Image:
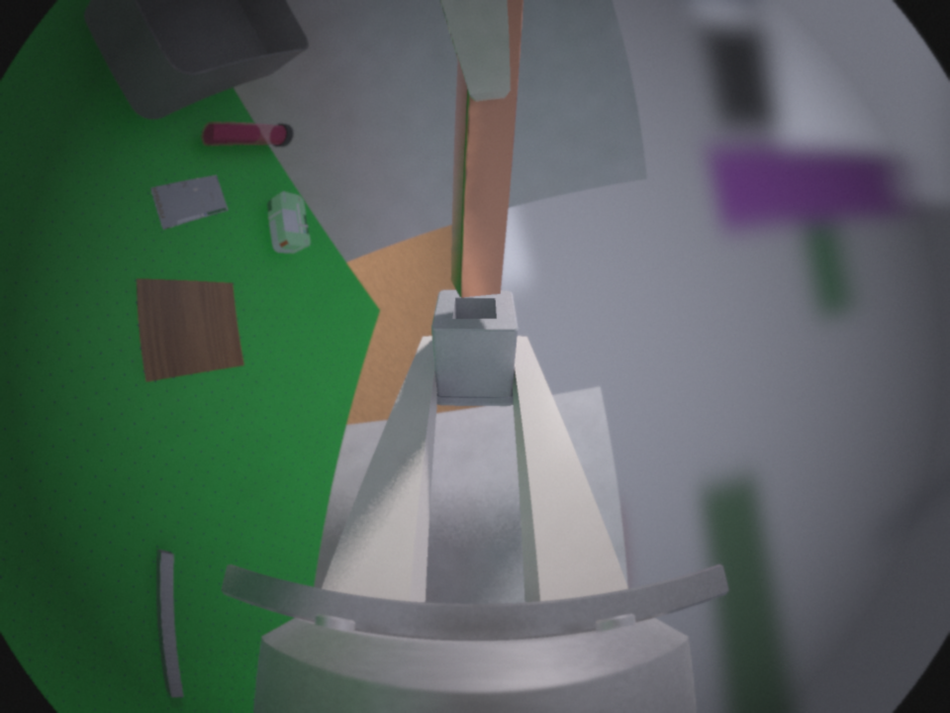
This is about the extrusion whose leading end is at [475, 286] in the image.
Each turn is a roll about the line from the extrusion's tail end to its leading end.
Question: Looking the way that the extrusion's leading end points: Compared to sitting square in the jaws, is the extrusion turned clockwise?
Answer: No

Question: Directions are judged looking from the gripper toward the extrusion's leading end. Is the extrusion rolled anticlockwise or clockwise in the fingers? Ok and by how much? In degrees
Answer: 15.5 degrees anticlockwise
